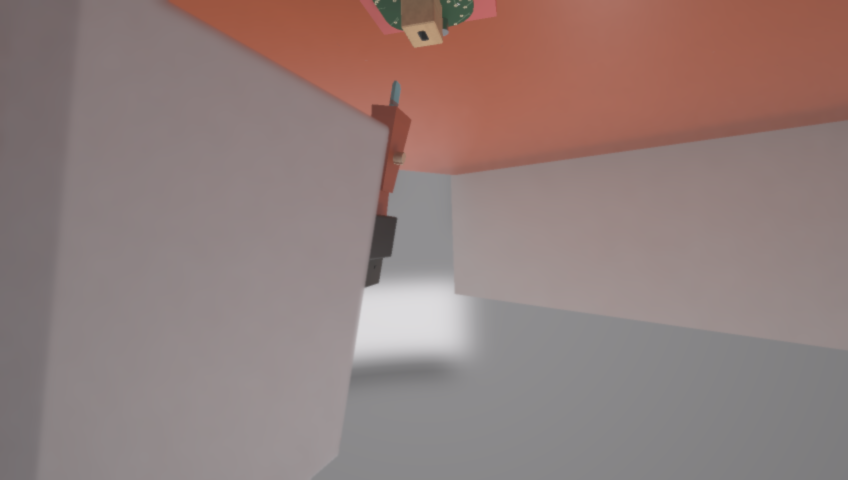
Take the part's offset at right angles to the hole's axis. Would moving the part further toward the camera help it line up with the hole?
Yes

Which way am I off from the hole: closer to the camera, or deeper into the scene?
Deeper into the scene.

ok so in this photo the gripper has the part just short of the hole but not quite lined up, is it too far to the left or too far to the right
too far to the left

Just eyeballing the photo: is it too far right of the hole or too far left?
It's too far left.

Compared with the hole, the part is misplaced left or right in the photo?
Left

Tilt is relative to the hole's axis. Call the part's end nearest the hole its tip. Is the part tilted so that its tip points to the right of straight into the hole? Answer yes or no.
yes

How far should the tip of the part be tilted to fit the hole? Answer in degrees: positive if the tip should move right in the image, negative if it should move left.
-11°
